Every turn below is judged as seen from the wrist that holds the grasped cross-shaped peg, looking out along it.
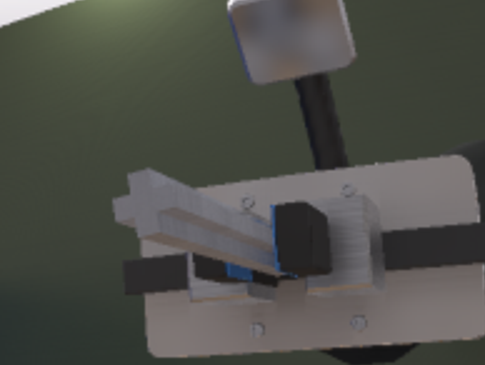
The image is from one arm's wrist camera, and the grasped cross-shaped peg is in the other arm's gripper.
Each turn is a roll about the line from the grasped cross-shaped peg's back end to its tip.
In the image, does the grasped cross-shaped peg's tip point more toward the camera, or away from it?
toward
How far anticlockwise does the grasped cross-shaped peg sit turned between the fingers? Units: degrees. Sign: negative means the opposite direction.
-6.0
